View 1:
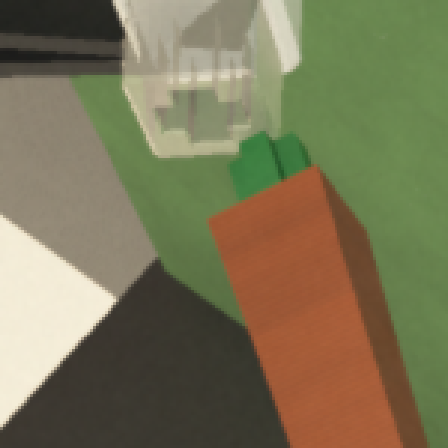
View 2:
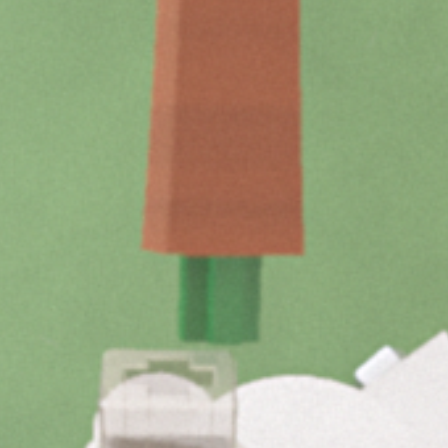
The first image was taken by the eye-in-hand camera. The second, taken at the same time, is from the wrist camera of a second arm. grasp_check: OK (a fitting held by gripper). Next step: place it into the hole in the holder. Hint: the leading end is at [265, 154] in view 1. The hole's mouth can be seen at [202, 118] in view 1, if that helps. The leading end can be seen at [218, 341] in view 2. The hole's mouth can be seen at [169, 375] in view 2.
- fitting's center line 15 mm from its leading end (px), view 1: [313, 298]
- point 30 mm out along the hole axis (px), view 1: [185, 439]
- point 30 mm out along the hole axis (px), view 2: [174, 2]
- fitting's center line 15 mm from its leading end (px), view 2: [222, 159]
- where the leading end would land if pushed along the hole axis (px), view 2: [217, 353]
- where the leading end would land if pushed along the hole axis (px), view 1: [266, 143]
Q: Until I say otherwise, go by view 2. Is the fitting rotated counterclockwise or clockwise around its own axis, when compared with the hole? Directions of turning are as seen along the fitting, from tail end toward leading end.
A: counterclockwise
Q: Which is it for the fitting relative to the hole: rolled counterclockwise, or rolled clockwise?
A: counterclockwise
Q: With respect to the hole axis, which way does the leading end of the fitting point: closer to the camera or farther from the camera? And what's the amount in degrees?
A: 17° closer
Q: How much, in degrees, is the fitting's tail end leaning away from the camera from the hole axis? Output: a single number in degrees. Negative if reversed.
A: 17
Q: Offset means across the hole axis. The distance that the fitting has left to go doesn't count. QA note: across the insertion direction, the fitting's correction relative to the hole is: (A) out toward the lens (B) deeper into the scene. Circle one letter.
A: A
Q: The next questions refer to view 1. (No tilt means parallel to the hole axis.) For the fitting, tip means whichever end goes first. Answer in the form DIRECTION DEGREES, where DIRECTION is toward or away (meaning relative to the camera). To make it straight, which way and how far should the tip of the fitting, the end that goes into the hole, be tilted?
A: toward 4
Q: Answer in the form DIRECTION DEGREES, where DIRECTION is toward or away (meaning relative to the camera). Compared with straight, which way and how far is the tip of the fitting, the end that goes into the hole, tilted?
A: away 4
